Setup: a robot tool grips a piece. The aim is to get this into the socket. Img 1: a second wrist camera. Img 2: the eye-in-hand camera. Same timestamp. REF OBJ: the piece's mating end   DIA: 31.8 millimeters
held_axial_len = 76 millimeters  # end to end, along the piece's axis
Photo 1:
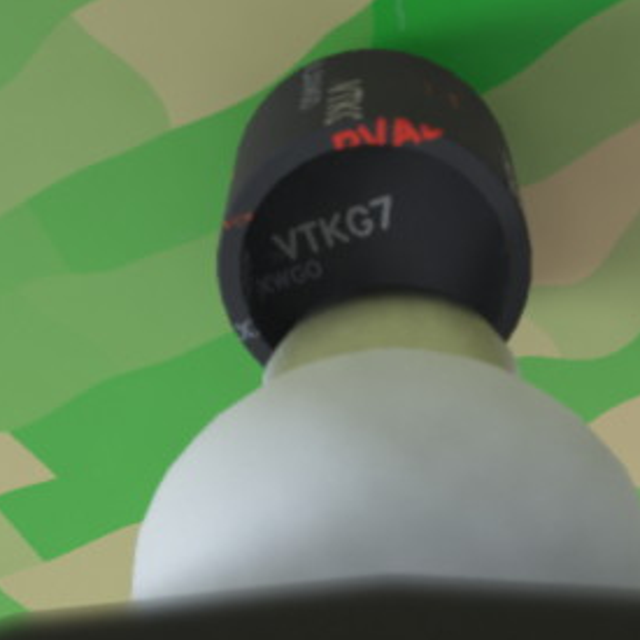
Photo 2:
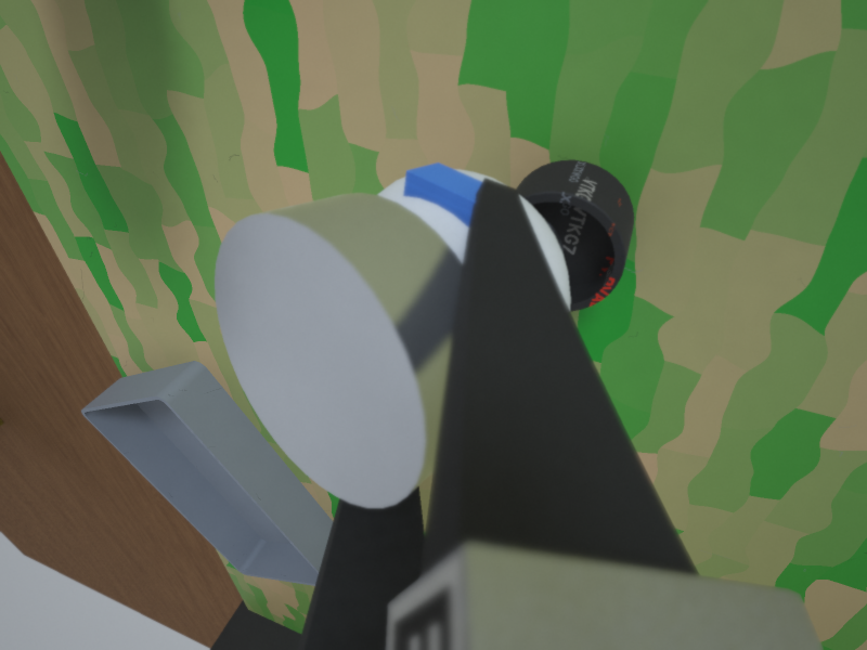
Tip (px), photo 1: (391, 356)
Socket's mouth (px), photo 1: (374, 279)
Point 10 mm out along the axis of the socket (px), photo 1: (375, 320)
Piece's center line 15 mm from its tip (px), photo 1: (393, 457)
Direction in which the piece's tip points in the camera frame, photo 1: [-0.02, -0.89, 0.45]
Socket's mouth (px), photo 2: (553, 256)
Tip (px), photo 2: (522, 255)
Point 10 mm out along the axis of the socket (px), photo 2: (545, 274)
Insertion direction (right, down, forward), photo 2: [0.37, -0.58, 0.72]
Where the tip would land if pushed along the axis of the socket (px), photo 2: (527, 246)
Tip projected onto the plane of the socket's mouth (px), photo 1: (390, 335)

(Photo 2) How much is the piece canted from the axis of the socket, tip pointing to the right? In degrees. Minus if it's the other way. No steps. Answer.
20

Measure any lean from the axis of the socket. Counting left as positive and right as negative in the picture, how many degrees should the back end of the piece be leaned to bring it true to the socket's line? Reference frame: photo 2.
-20°

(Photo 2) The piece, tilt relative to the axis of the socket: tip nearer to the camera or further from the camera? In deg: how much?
4° further

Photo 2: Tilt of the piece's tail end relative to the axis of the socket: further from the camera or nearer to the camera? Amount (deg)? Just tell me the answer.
4° nearer

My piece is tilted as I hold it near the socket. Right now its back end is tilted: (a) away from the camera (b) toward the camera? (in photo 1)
a

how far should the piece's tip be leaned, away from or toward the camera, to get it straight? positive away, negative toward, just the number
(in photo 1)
+20°
